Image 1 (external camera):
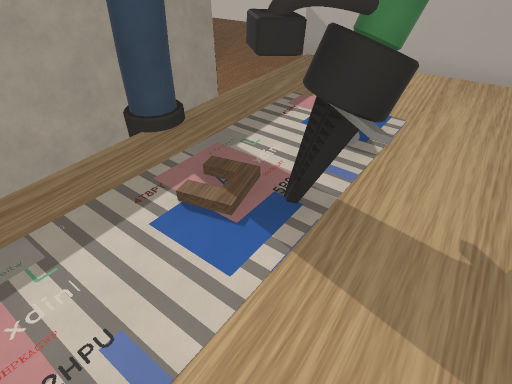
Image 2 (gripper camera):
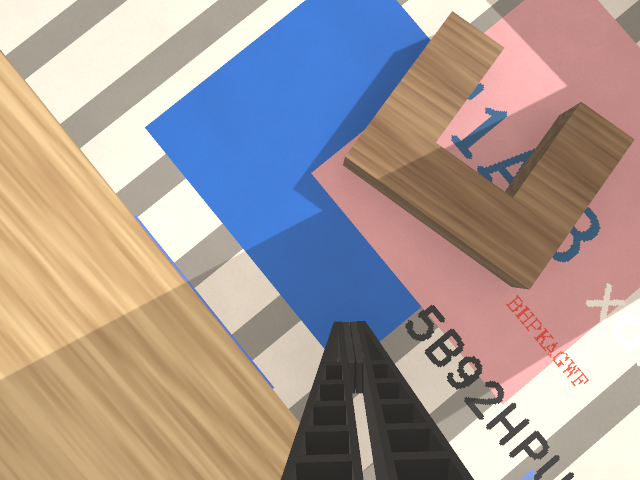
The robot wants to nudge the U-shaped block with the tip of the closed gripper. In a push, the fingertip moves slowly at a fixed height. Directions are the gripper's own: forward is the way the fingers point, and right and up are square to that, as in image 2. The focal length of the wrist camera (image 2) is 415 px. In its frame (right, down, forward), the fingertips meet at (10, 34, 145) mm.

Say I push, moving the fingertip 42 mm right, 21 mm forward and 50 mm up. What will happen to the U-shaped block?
It slides along with almost no turn.

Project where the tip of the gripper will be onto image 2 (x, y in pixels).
(463, 179)

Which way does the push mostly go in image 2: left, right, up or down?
up

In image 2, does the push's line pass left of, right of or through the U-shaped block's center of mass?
Through it

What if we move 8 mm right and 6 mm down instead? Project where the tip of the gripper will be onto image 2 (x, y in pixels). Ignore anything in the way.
(372, 350)
